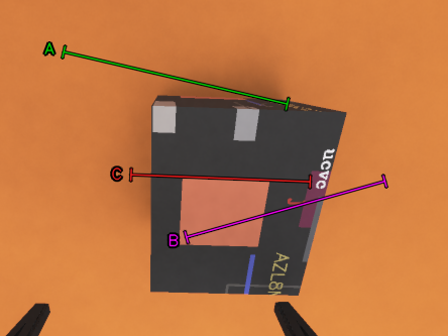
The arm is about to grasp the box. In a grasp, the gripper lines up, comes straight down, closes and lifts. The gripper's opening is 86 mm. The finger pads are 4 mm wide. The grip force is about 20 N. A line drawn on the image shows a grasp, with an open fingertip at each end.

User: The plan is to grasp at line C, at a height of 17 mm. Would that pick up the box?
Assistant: Yes
